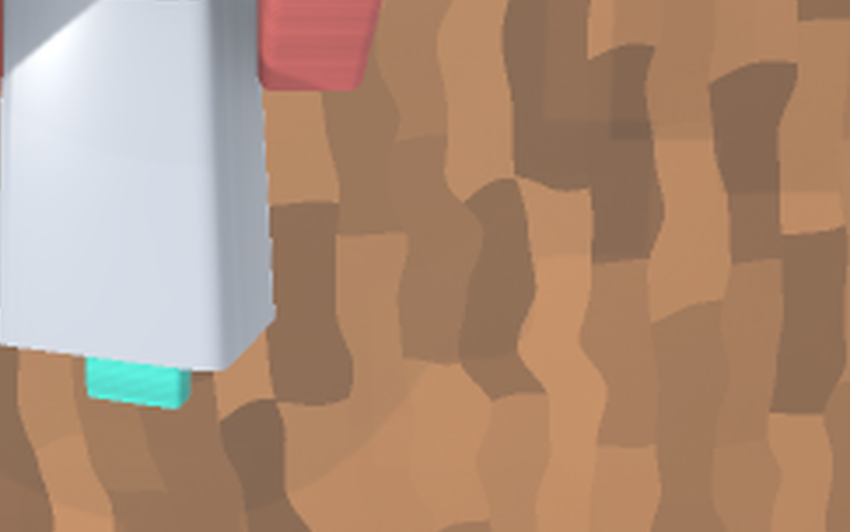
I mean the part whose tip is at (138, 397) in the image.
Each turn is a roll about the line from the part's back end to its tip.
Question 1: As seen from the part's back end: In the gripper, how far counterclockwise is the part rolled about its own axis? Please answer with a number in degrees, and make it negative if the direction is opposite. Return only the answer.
-21

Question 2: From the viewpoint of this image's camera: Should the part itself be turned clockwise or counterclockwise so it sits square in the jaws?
Counterclockwise

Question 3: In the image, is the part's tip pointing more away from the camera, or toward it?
Away
